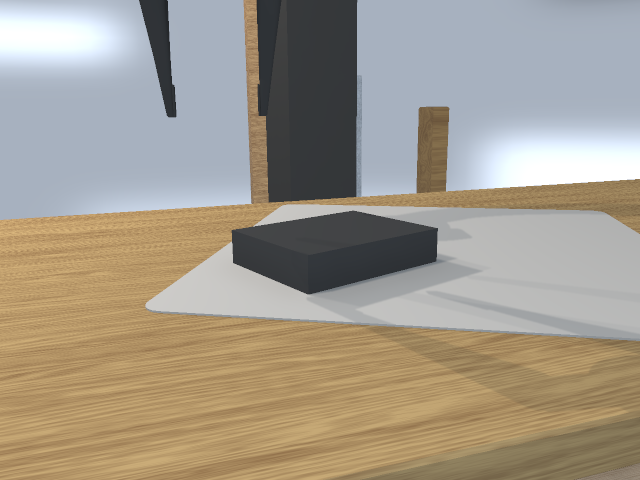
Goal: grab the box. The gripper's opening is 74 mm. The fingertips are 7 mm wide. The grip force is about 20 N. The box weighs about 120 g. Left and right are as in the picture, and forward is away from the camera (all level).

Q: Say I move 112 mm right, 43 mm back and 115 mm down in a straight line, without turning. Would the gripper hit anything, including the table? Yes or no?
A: Yes
